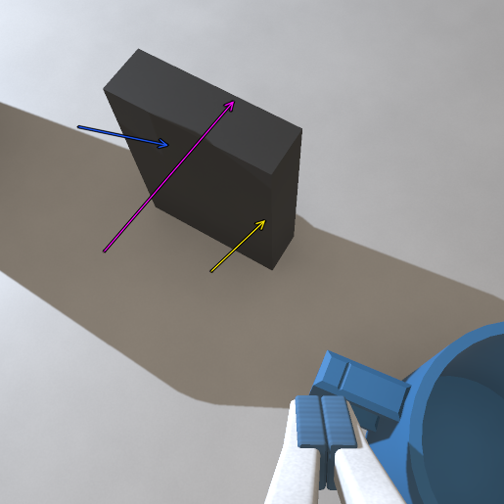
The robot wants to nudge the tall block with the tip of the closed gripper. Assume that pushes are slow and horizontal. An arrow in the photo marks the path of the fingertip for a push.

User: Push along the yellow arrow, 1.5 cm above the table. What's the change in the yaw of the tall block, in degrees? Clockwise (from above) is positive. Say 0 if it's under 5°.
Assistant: -30
